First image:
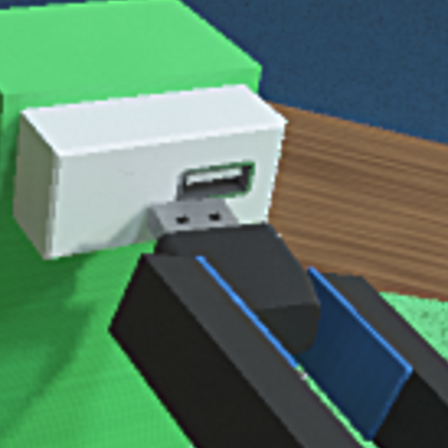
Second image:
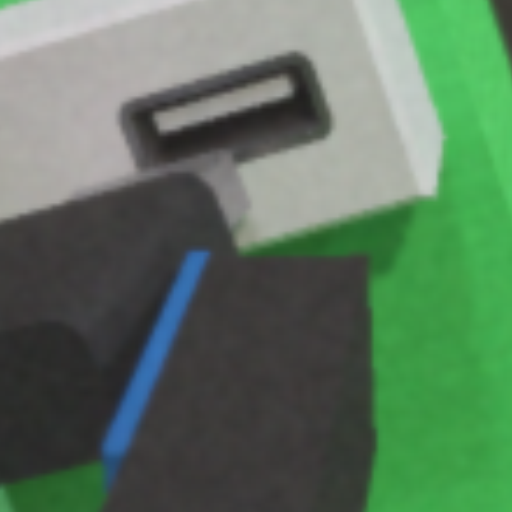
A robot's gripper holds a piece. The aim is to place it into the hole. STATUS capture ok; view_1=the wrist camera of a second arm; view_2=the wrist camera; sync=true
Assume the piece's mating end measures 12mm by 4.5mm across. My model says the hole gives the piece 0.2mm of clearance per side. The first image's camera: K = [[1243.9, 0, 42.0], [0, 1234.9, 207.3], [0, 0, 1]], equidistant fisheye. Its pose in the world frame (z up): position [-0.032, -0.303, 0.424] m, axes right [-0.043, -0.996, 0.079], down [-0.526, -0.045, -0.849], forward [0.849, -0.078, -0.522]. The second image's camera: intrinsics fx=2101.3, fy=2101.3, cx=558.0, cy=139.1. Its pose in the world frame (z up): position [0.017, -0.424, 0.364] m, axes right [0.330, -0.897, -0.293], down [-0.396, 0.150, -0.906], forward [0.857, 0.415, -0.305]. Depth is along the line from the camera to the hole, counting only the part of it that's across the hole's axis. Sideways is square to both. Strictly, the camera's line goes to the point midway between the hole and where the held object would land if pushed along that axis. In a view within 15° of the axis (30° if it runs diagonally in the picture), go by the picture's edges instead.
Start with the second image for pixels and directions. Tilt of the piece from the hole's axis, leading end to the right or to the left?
Right

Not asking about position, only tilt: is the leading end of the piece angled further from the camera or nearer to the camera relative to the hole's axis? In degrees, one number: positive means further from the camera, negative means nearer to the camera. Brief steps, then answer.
Leading end at (162, 197)
20 mm back along its center line: (54, 322)
If it were straight, that would be at (103, 313)
The difference has a component of 30.3 px further from the camera
At about 15.29 px/mm, that's 30.3 / 15.29 = 2.0 mm
Its rear end leans asin(2.0 / 20) = 6° that way, so its leading end points nearer to the camera
Final answer: -6

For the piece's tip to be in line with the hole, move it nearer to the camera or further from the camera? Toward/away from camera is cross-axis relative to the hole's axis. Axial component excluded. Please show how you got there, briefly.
The second image: leading end at (162, 197), hole at (225, 120)
The first image: leading end at (184, 211), hole at (215, 182)
Let g be the gap along the axis, d the offset away from the second image's camera, and s the offset to the right in the second image
s ≈ -1.5 mm
In the second image it looks 6.6 mm out along the axis: 0.34 g + 0.94 d + 0.01 s = 6.6
In the first image it looks -0.2 mm out along the axis: 0.7 g + 0.72 s = -0.2
Solving: g = 1.3 mm, d = 6.6 mm
Final answer: Nearer

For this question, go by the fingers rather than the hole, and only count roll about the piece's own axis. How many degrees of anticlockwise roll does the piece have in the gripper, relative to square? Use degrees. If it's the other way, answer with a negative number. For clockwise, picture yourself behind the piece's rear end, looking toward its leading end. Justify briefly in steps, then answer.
Across its leading end, its midline runs from (150, 167) to (175, 226)
Square in the fingers, that would run from (160, 166) to (165, 227)
So it's rolled about 19° anticlockwise
Final answer: 19

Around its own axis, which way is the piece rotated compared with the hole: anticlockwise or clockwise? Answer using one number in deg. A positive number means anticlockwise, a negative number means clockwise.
2

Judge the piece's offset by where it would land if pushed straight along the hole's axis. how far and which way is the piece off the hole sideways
1.5 mm left

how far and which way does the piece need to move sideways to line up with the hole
1.5 mm right

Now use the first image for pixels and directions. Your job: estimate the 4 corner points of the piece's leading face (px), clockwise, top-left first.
(149, 202), (222, 196), (218, 220), (146, 227)

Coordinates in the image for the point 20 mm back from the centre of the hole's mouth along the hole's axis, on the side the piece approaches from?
(283, 250)

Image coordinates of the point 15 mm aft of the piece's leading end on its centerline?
(218, 264)

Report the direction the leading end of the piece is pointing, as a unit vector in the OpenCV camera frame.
[-0.24, -0.51, 0.82]

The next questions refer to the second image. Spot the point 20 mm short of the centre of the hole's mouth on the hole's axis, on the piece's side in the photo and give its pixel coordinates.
(175, 224)

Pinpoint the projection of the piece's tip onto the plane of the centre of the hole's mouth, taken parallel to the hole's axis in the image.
(166, 191)

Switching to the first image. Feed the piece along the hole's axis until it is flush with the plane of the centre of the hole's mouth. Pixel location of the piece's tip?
(180, 207)

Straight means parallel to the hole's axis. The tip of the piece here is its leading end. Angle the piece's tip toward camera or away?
toward

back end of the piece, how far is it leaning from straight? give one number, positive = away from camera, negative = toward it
-7°
